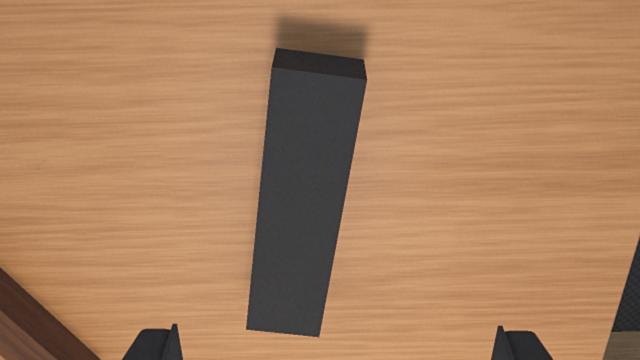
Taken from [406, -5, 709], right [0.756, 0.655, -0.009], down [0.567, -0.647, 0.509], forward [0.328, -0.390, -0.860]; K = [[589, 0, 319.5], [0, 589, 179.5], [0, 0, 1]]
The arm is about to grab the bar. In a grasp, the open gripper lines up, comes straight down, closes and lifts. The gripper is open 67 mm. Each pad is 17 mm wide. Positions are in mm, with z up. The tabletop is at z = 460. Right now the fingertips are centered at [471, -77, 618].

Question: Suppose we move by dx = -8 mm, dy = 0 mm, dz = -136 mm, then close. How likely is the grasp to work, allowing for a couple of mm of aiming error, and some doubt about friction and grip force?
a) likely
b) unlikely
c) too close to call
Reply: c
